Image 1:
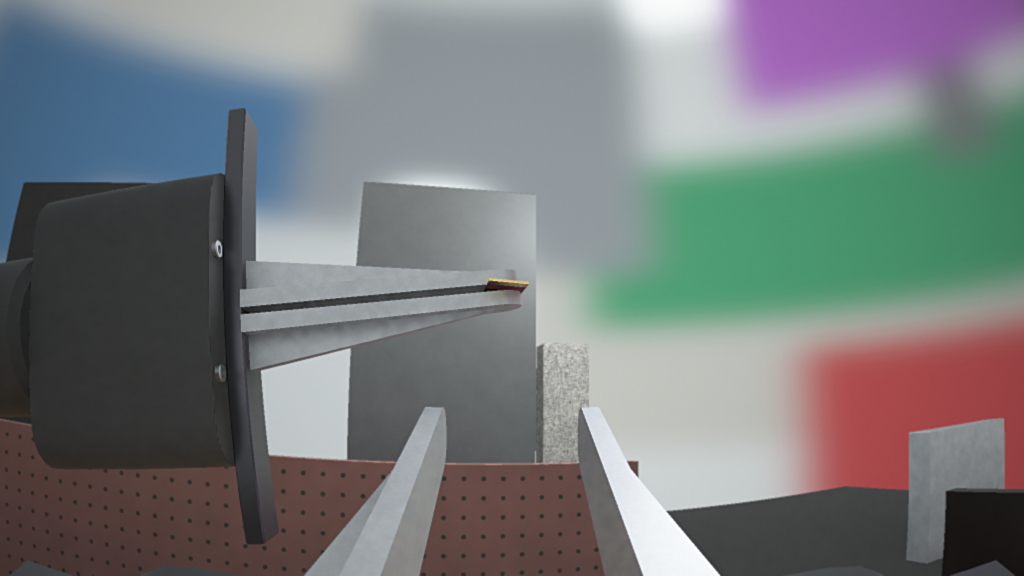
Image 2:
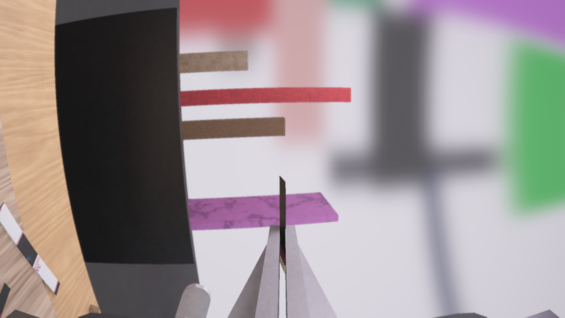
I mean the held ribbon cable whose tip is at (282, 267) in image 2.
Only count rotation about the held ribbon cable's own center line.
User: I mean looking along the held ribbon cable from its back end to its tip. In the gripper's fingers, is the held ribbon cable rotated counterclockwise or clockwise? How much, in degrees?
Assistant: counterclockwise, 11°
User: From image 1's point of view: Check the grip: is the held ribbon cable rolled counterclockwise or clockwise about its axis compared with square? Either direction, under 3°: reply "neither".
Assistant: clockwise
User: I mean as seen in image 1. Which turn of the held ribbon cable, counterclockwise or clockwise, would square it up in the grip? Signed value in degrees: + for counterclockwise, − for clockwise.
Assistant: 11
